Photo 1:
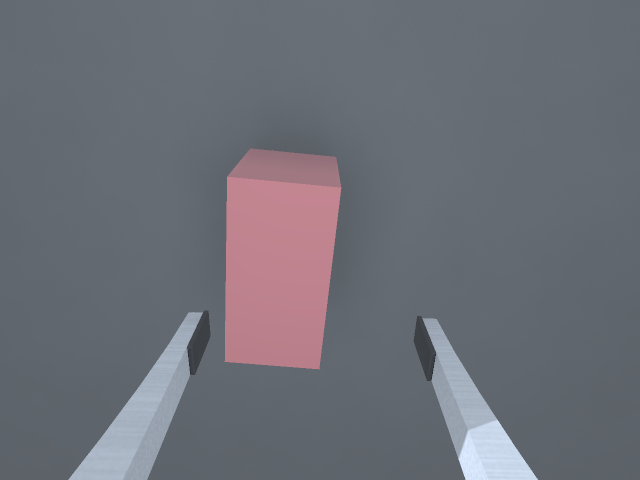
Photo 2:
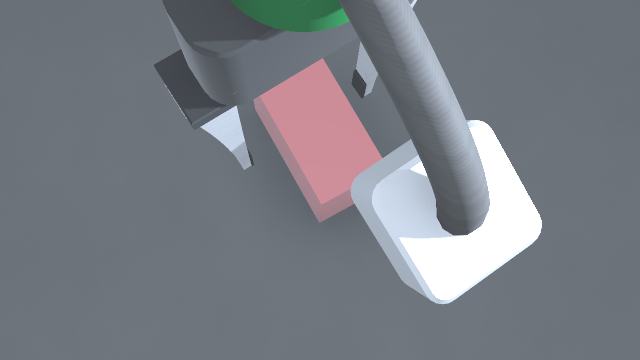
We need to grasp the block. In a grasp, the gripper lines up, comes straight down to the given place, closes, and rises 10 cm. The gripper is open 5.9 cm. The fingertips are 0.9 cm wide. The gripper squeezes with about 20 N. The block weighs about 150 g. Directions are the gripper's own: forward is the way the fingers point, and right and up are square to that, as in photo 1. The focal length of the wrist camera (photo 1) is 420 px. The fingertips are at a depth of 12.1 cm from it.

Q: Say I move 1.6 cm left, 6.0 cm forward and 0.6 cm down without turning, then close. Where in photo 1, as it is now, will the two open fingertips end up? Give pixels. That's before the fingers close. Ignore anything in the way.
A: (206, 252) and (345, 256)

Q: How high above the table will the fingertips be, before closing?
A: 3.1 cm

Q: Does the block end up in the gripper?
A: Yes

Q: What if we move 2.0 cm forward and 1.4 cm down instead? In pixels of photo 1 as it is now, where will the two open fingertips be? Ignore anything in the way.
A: (226, 326) and (398, 330)

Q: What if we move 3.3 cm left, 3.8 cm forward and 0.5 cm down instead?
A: (147, 274) and (305, 278)

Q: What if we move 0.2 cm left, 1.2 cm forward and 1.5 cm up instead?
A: (210, 256) and (407, 261)

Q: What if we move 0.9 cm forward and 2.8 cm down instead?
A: (222, 378) and (399, 382)
